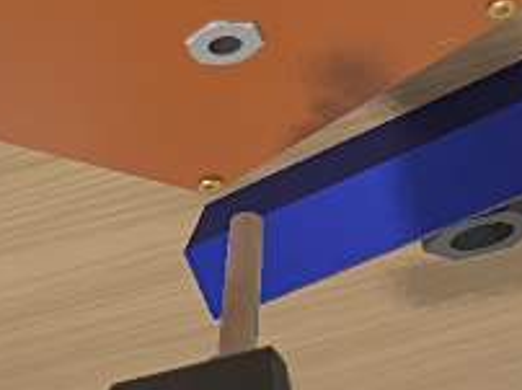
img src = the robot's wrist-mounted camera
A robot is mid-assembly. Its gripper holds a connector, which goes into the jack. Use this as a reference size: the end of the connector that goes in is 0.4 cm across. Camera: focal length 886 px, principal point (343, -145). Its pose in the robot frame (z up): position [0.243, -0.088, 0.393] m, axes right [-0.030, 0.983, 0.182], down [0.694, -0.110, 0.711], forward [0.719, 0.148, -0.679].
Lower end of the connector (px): (247, 218)
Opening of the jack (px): (224, 45)
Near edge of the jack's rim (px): (223, 35)
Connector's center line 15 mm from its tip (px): (238, 343)
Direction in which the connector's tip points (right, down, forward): [-0.03, -0.52, 0.86]
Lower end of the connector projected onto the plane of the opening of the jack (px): (228, 45)

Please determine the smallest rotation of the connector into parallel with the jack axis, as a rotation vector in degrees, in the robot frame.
[-9, 15, 0]

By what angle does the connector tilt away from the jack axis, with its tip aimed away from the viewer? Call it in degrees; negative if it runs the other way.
15
